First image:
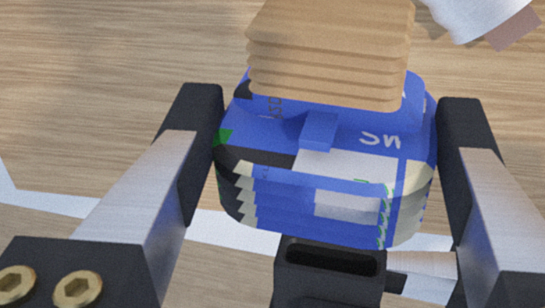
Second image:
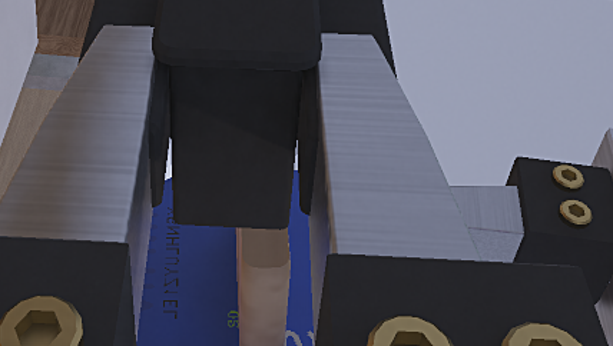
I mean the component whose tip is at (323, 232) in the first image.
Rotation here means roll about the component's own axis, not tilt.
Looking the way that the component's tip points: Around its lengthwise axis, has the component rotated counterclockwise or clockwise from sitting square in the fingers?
Clockwise

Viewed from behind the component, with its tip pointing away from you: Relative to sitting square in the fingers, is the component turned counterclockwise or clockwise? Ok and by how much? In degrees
9 degrees clockwise

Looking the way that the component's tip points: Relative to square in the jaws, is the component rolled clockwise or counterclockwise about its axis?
Clockwise

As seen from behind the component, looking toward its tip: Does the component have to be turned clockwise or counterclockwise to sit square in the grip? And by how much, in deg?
9 degrees counterclockwise

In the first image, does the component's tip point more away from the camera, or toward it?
Away
